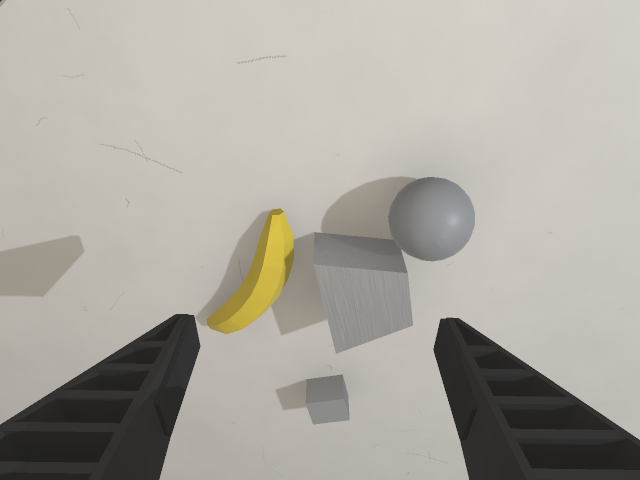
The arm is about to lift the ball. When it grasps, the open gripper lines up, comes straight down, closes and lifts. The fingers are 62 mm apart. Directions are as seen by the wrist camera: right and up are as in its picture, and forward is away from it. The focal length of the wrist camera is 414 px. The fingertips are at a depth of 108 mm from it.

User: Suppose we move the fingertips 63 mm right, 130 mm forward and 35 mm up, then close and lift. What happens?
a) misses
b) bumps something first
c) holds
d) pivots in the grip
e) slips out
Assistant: c

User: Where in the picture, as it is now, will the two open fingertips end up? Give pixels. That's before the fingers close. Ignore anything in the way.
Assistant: (374, 220) and (482, 222)
